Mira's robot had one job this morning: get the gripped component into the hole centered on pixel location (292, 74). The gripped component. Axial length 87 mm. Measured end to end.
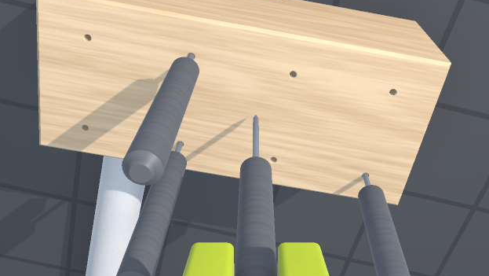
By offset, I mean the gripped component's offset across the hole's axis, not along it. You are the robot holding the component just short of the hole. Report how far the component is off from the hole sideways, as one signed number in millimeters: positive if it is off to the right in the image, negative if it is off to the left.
-12 mm

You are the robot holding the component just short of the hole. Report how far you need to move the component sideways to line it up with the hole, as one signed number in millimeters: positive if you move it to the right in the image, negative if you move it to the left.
+12 mm

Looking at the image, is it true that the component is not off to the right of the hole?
Yes

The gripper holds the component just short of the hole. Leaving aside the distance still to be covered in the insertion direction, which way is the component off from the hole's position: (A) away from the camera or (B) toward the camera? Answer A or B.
A

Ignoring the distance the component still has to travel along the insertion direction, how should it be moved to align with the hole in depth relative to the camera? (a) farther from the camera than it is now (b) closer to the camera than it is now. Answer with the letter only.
b

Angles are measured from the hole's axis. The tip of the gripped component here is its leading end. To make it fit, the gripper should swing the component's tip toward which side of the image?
Right
